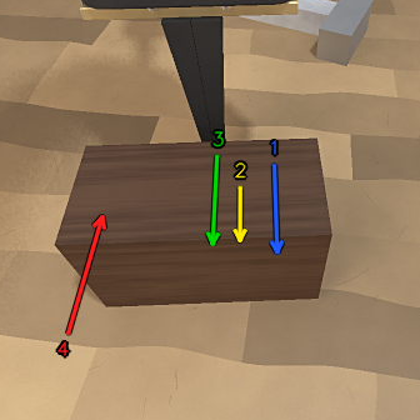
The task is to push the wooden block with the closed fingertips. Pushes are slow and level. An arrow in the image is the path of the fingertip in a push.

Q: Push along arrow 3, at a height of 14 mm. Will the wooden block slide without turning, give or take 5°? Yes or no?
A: Yes
